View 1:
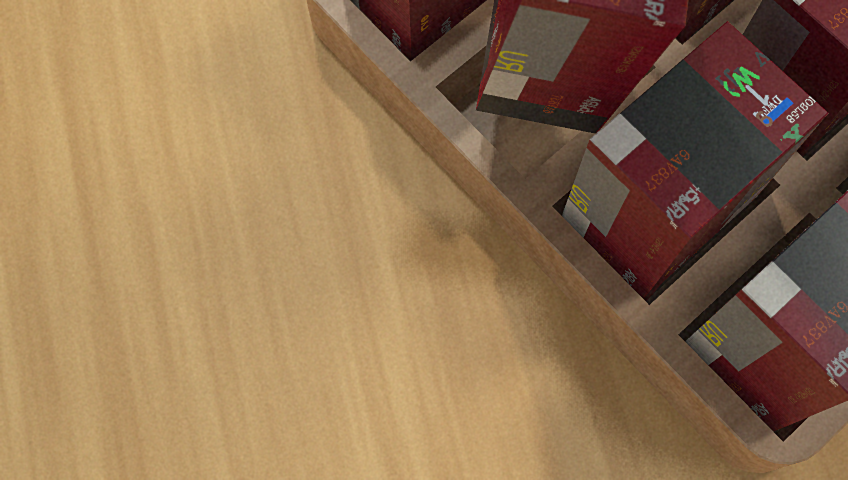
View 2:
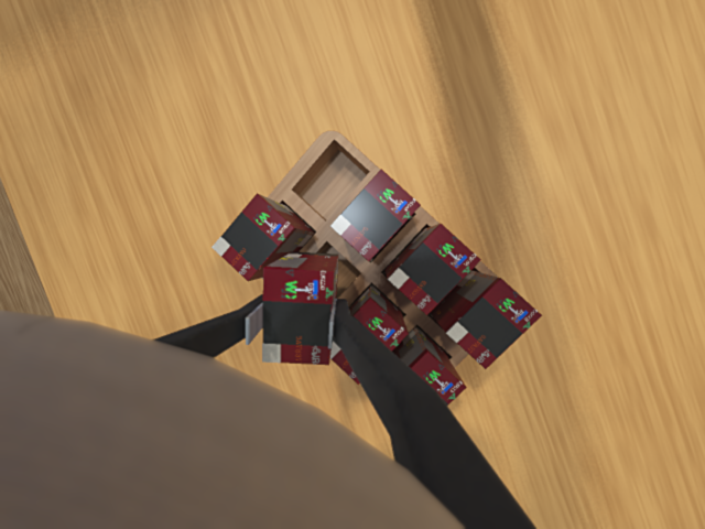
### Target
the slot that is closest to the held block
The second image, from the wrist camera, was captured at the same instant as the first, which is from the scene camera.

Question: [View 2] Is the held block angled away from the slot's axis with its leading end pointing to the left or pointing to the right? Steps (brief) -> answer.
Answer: Leading end at (314, 284)
50 mm back along its center line: (301, 310)
If it were straight, that would be at (289, 300)
The difference has a component of 11.9 px to the right
At about 2.23 px/mm, that's 11.9 / 2.23 = 5.3 mm
Its rear end leans asin(5.3 / 50) = 6° that way, so its leading end points to the left
Answer: left
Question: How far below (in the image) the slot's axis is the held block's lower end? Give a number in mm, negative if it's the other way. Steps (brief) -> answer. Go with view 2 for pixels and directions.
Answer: Leading end at (314, 284), slot at (322, 280)
Gap along the axis ≈ 18.6 mm
Pushed straight in, it lands at (320, 280)
Its miss has a component of 0.5 px toward the bottom of the picture
Scale that way ≈ 1.46 px/mm
Offset = 0.5 / 1.46 = 0.3 mm
Answer: +0.3
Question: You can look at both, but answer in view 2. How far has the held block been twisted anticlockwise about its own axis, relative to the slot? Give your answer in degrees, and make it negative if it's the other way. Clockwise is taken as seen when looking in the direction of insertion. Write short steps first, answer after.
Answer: Across its leading end, its midline runs from (292, 283) to (337, 285)
Matched to the slot, that would run from (297, 269) to (331, 299)
So it's rolled about 39° anticlockwise
Answer: +39
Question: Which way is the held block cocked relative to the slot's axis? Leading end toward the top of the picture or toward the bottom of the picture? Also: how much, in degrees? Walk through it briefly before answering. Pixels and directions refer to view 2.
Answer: Leading end at (314, 284)
50 mm back along its center line: (301, 310)
If it were straight, that would be at (289, 300)
The difference has a component of 9.8 px toward the bottom of the picture
At about 2.26 px/mm, that's 9.8 / 2.26 = 4.3 mm
Its rear end leans asin(4.3 / 50) = 5° that way, so its leading end points toward the top of the picture
Answer: 5° up
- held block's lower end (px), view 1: (548, 41)
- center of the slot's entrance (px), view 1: (545, 77)
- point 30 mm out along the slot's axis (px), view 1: (559, 15)
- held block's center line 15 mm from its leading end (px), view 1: (563, 13)
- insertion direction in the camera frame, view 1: [0.01, 0.30, 0.95]
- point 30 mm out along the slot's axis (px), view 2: (312, 286)
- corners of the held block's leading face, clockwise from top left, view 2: (293, 251), (338, 254), (335, 316), (291, 314)
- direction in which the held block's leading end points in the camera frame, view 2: [-0.02, -0.15, 0.99]
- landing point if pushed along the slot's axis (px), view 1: (540, 77)
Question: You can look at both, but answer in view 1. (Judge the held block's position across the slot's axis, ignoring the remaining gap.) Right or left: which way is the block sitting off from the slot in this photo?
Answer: left
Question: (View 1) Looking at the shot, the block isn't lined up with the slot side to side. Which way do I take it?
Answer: Right
